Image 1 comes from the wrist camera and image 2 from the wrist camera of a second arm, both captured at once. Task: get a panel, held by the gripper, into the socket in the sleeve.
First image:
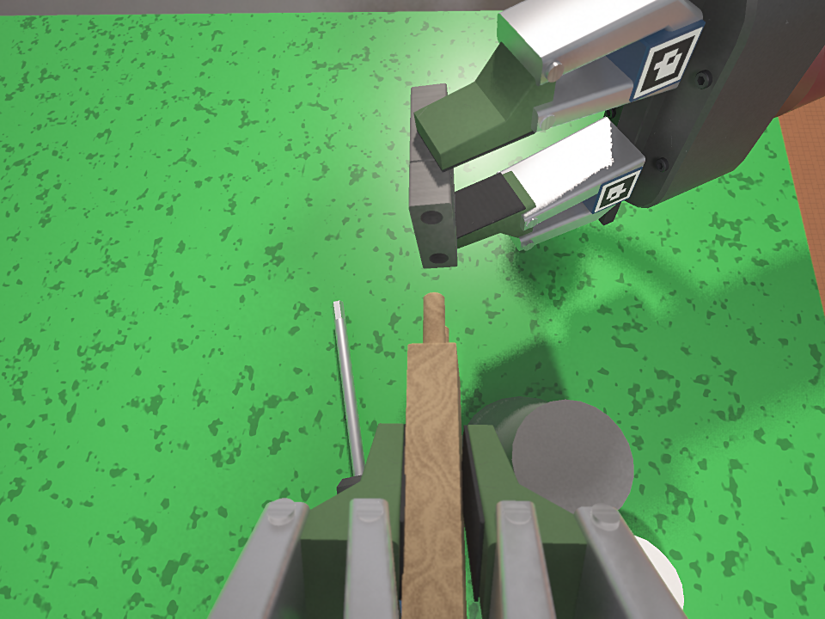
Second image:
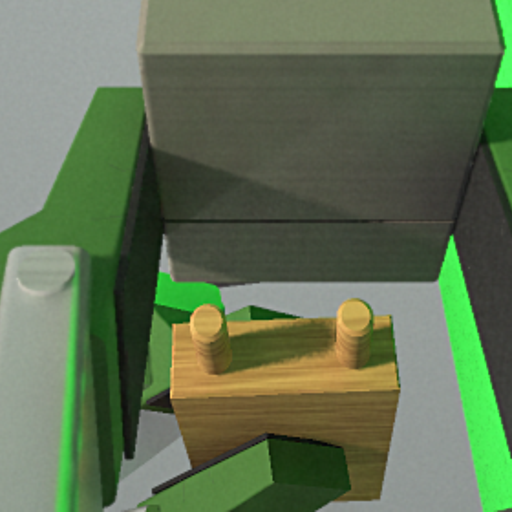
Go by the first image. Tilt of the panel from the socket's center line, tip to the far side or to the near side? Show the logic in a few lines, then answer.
If it were straight, the panel would be seen about 65° from end-on
It's seen about 67° from end-on
Its back end leans 67 - 65 = 2° to the far side, so its tip points to the near side
=> near side
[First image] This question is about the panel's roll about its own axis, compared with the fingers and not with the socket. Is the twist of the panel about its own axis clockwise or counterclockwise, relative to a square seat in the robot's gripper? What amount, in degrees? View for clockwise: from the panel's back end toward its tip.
counterclockwise, 7°
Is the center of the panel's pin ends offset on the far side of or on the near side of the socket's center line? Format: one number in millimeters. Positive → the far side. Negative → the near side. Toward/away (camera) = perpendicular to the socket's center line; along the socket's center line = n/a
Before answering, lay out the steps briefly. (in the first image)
The first image: tip at [437, 313], socket at [435, 239]
The second image: tip at [281, 318], socket at [303, 235]
Let g be the gap along the axis, d the offset away from the first image's camera, and s the offset to the right in the first image
s ≈ 0.1 mm
In the first image it looks 19.9 mm out along the axis: 0.82 g + 0.57 d = 19.9
In the second image it looks -2.4 mm across the axis (right is positive): 0.98 d + 0.19 s = -2.4
Solving: g = 26.0 mm, d = -2.5 mm
=> -2.5
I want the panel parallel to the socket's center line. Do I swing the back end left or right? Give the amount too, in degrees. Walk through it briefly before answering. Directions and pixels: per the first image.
Tip at [437, 313]
50 mm back along its center line: [438, 516]
If it were straight, that would be at [440, 516]
The difference has a component of 1.8 px left
At about 4.46 px/mm, that's 1.8 / 4.46 = 0.4 mm
Its back end leans asin(0.4 / 50) = 0° that way
=> 0°
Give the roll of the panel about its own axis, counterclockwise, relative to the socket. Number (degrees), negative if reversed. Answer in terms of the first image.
-1
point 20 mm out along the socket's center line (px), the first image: [436, 297]
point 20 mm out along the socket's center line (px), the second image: [299, 299]
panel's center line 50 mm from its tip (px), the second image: [287, 424]
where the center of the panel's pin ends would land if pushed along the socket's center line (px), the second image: [284, 237]
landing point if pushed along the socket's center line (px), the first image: [435, 234]
